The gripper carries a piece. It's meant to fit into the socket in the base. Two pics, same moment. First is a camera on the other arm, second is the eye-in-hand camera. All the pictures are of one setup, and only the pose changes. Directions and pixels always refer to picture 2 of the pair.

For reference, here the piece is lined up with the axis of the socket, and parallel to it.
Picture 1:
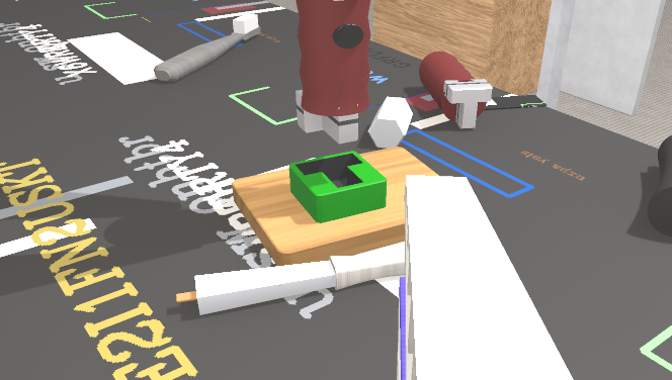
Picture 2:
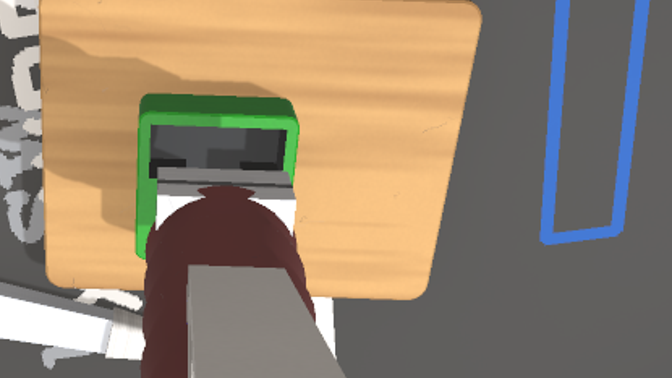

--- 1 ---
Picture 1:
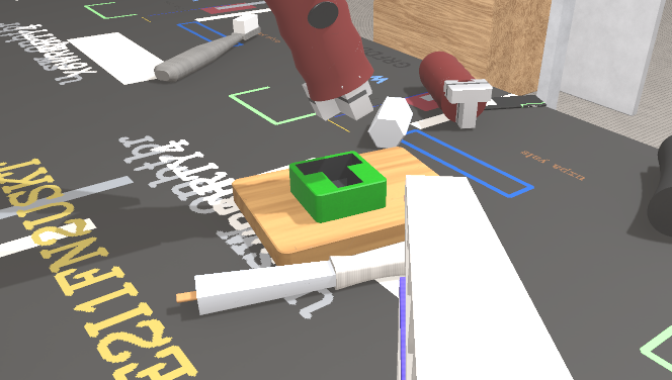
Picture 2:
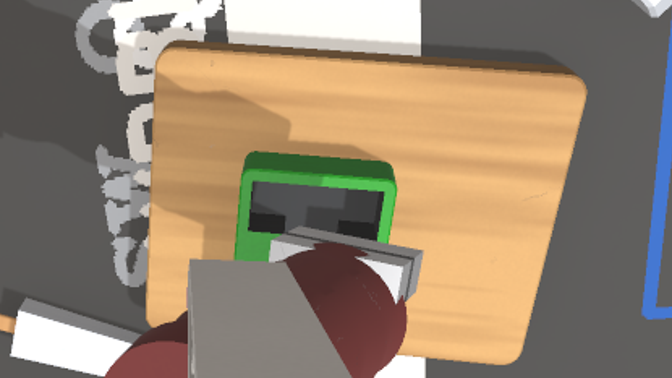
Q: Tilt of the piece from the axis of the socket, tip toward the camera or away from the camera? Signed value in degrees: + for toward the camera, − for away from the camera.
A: -11

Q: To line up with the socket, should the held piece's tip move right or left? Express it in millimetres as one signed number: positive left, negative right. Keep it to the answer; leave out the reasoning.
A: 7.3

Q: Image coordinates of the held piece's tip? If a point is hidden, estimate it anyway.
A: (351, 298)

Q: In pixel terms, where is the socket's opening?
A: (310, 247)

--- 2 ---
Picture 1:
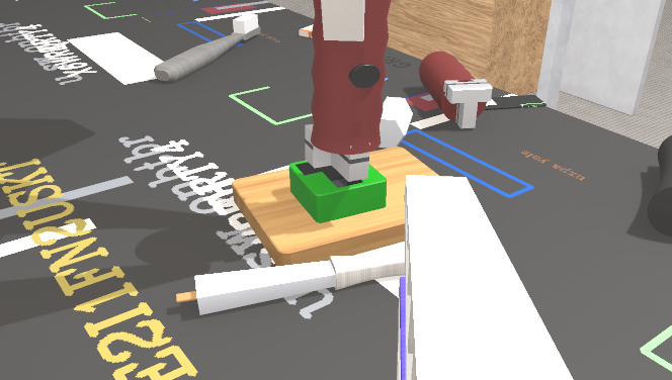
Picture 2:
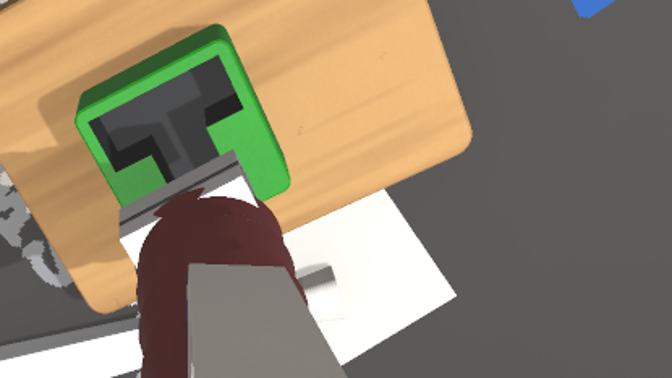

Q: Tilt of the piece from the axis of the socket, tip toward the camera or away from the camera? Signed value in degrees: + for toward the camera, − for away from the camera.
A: 0

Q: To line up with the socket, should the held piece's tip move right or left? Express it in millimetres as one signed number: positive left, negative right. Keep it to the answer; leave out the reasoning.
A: 2.6

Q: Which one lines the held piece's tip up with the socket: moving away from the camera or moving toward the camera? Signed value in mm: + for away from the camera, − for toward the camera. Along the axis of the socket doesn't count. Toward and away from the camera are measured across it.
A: -11.7

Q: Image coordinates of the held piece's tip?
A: (203, 229)

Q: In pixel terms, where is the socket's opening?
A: (184, 152)

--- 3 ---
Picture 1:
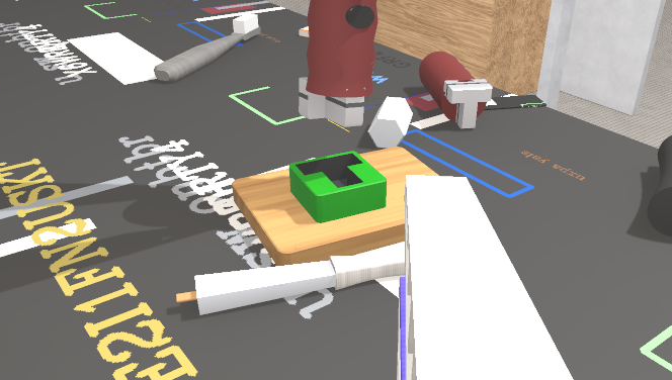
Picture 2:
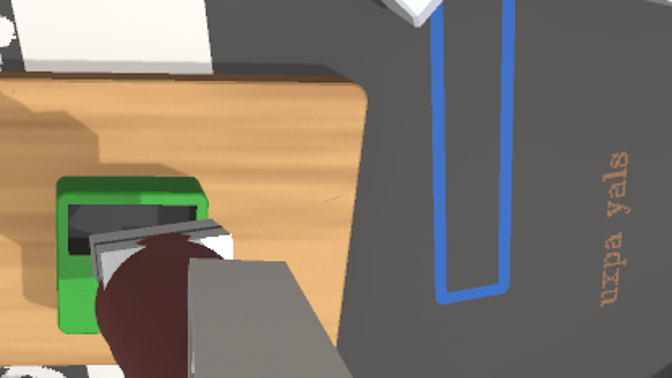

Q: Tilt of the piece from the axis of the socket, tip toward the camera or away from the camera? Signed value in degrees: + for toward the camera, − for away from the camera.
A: -4

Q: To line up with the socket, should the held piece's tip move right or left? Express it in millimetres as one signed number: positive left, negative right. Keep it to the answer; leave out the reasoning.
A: 3.4

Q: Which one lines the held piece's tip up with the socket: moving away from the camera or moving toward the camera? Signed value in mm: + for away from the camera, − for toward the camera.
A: 2.8

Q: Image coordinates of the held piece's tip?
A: (154, 285)

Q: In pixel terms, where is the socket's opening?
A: (131, 266)
